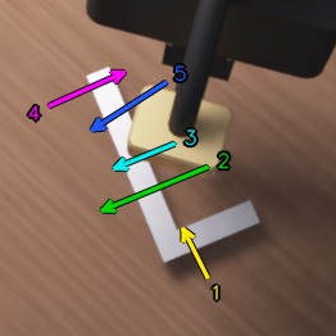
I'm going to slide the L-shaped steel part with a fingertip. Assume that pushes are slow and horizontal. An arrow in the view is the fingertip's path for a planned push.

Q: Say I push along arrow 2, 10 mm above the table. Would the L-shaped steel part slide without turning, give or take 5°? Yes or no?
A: No
